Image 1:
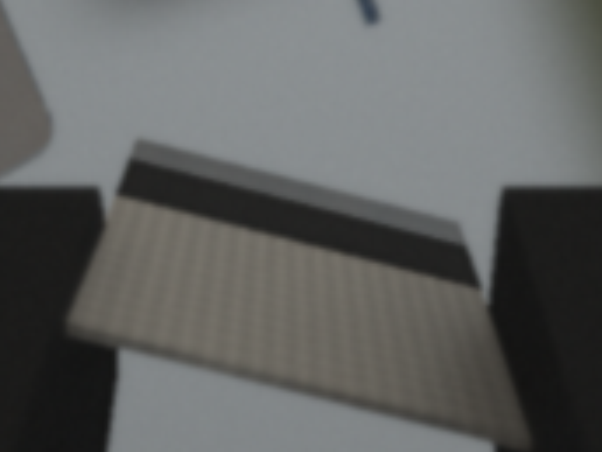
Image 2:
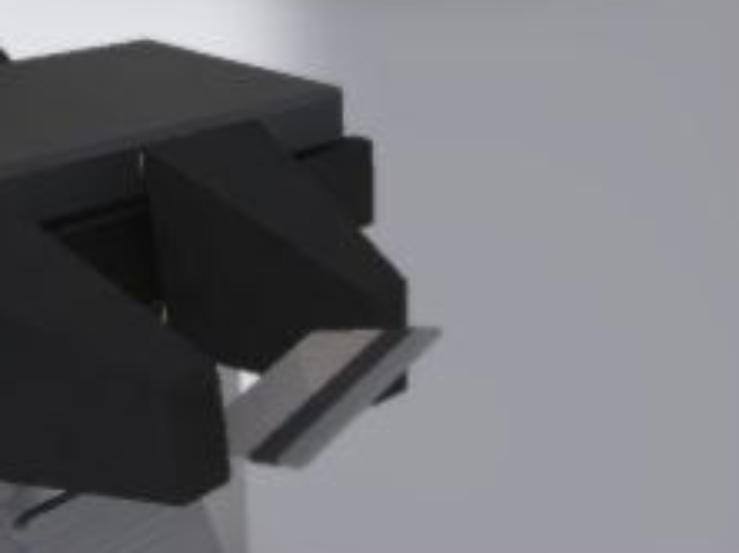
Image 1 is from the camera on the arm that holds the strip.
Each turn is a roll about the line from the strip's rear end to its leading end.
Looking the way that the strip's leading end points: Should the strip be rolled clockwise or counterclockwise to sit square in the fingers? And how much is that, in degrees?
counterclockwise, 15°

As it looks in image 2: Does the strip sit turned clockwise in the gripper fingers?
no

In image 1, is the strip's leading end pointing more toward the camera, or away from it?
away
